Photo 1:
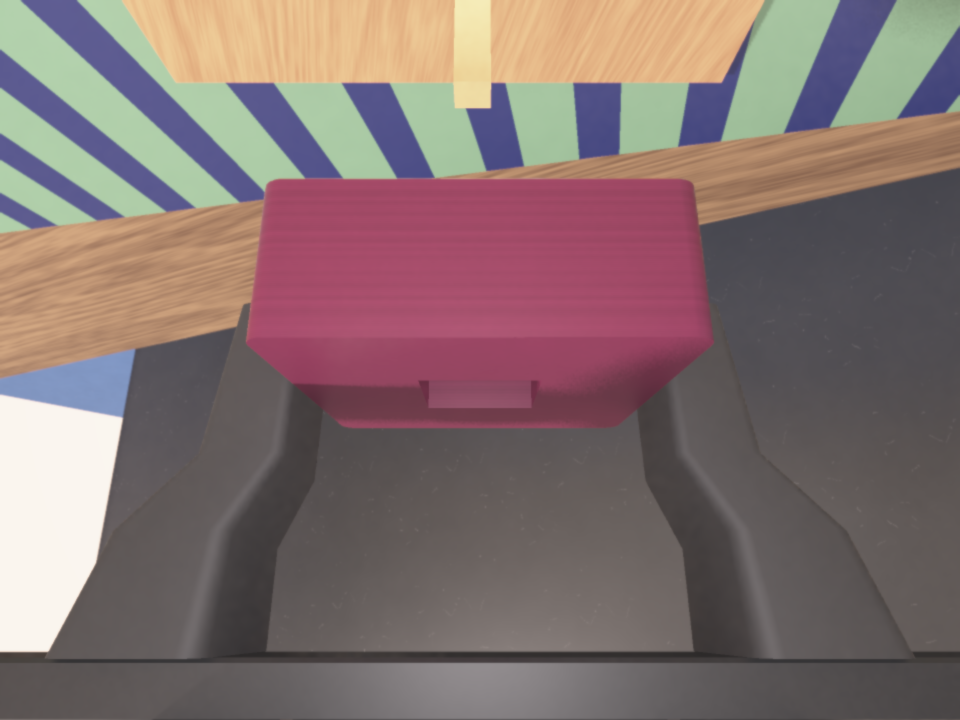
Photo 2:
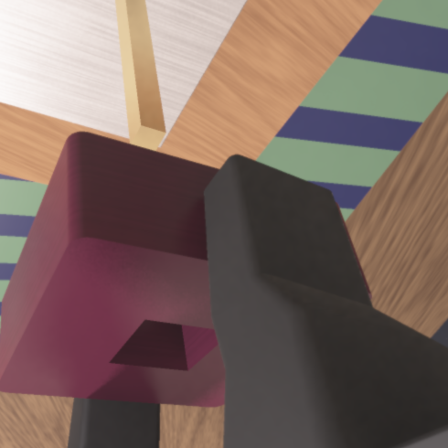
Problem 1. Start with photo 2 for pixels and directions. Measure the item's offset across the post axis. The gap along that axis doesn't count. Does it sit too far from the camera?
No.
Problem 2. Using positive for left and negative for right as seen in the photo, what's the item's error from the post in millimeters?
+1.1 mm
